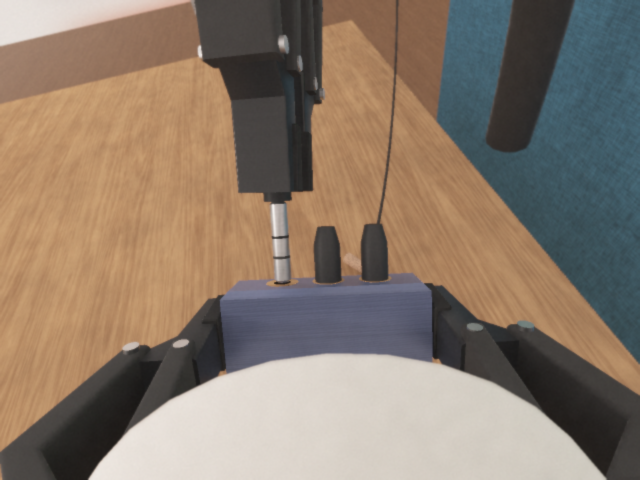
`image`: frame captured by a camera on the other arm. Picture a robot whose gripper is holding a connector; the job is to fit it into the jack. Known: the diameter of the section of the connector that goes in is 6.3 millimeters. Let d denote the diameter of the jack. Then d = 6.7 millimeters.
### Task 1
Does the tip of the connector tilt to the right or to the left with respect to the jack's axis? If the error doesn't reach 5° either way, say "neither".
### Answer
neither
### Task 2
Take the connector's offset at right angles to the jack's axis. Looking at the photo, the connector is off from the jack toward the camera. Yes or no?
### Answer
Yes
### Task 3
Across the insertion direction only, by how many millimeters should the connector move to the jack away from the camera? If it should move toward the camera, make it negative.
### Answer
+4 mm
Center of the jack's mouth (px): x=282, y=282
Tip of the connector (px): x=283, y=281
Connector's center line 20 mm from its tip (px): x=279, y=228
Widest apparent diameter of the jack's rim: 17 px
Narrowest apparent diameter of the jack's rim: 4 px
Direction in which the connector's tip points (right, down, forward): [0.05, 0.99, 0.13]
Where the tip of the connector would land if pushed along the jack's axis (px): x=283, y=285
